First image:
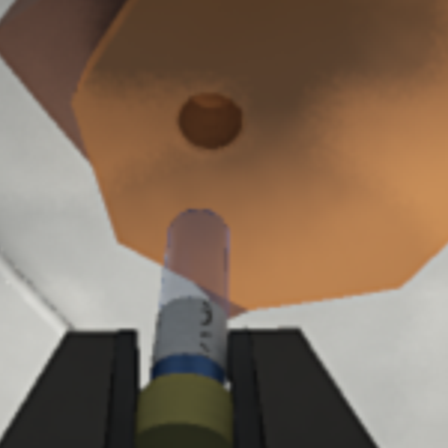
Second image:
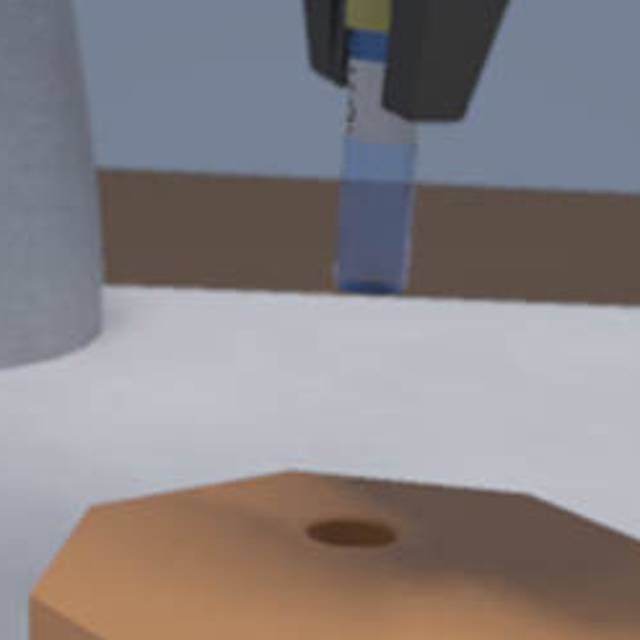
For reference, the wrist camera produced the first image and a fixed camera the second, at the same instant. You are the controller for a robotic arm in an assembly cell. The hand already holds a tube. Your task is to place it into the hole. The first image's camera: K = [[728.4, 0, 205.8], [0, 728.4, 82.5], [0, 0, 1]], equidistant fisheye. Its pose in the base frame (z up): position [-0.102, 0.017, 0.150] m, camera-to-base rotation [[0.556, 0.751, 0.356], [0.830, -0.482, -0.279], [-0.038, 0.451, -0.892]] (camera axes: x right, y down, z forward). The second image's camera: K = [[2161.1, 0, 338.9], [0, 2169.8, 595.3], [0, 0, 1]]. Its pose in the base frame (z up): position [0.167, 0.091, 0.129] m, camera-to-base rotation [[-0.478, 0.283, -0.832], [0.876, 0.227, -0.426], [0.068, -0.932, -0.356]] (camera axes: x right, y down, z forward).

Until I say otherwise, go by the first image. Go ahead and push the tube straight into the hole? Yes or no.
Yes. It's lined up and straight, so push it straight in.

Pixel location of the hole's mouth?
[210, 123]

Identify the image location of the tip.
[199, 230]

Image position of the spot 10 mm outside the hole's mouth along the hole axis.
[207, 155]

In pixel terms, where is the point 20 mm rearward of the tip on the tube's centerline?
[191, 338]

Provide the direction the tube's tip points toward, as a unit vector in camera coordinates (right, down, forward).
[0.04, -0.45, 0.89]

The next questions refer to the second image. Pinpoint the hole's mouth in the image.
[351, 530]

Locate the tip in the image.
[370, 288]

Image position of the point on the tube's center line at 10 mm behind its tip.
[376, 202]

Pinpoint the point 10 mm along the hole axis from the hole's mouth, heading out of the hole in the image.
[356, 451]

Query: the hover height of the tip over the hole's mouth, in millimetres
29.6

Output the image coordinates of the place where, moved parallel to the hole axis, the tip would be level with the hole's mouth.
[352, 529]

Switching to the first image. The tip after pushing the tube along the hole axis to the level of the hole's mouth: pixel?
[207, 121]
